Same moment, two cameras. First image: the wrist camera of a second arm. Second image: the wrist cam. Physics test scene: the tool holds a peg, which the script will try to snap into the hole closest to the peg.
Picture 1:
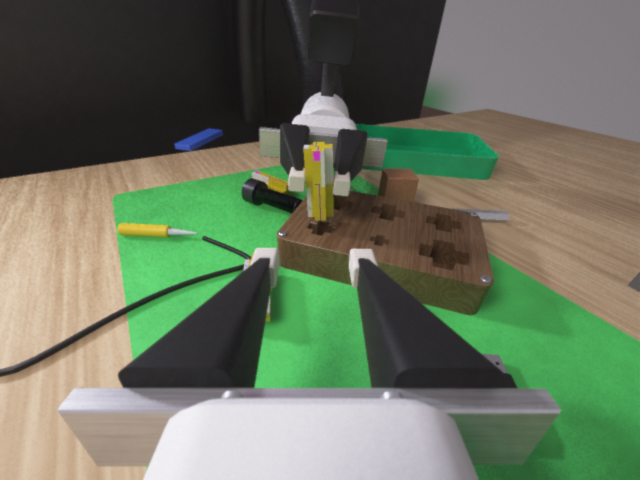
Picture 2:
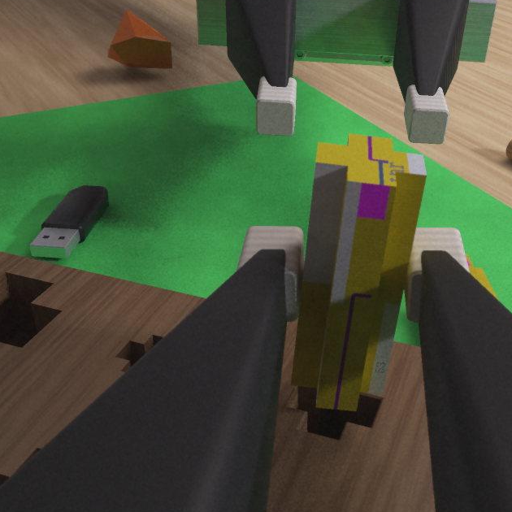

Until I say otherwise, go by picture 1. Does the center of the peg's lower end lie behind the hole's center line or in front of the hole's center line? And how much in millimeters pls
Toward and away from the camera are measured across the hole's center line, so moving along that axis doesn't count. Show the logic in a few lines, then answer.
Picture 1: leading end at (320, 214), hole at (320, 227)
Picture 2: leading end at (337, 376), hole at (333, 401)
Let g be the gap along the axis, d the offset away from picture 1's camera, and s the offset to the right in picture 1
s ≈ -0.5 mm
In picture 1 it looks 10.1 mm out along the axis: 0.84 g + 0.54 d = 10.1
In picture 2 it looks 5.0 mm out along the axis: 0.72 g - 0.7 d - 0.01 s = 5.0
Solving: g = 10.0 mm, d = 3.1 mm
Answer: 3.1 mm behind
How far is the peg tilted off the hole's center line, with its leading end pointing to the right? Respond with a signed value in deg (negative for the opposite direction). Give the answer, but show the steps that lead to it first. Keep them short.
Leading end at (320, 214)
30 mm back along its center line: (319, 175)
If it were straight, that would be at (322, 175)
The difference has a component of 3.4 px to the left
At about 1.47 px/mm, that's 3.4 / 1.47 = 2.3 mm
Its back end leans asin(2.3 / 30) = 4° that way, so its leading end points to the right
Answer: 4
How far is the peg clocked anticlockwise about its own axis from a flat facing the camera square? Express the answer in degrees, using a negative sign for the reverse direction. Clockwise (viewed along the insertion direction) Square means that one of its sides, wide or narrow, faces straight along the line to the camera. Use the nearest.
-3
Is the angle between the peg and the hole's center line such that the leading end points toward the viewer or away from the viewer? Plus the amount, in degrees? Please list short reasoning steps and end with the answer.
If it were straight, the peg would be seen about 60° from end-on
It's seen about 61° from end-on
Its back end leans 61 - 60 = 1° away from the viewer, so its leading end points toward the viewer
Answer: 1 deg toward
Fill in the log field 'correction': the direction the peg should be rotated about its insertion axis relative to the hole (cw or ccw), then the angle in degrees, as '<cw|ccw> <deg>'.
cw 16
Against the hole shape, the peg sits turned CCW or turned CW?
CCW
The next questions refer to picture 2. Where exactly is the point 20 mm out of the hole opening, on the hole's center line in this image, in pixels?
(336, 328)
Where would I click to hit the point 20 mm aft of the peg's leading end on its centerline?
(349, 298)
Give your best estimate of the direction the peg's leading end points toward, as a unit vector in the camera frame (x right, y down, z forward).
[-0.14, 0.85, 0.50]
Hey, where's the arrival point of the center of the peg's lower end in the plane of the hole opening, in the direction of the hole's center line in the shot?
(335, 411)
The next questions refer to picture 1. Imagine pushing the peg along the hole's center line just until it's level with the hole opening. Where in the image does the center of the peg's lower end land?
(320, 225)
